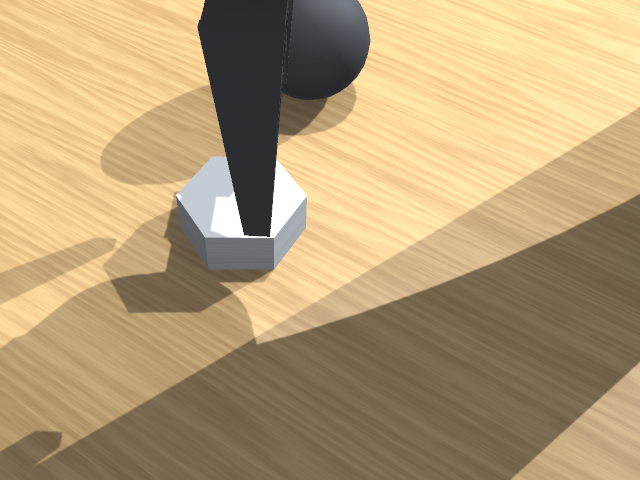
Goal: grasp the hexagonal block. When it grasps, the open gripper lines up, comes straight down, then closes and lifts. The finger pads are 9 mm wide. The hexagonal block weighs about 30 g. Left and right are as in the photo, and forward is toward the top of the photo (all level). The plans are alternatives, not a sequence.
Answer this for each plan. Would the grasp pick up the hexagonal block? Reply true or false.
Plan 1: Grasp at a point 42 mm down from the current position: true
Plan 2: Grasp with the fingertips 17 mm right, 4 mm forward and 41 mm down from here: false
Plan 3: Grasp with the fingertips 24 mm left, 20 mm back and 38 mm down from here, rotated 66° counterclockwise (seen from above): false
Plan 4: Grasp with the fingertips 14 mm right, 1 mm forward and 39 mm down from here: false
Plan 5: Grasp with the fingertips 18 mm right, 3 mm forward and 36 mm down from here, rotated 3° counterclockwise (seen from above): false
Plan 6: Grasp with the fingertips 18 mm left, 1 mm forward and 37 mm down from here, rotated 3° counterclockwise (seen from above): true
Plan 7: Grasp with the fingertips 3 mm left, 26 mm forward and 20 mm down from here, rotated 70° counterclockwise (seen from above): false
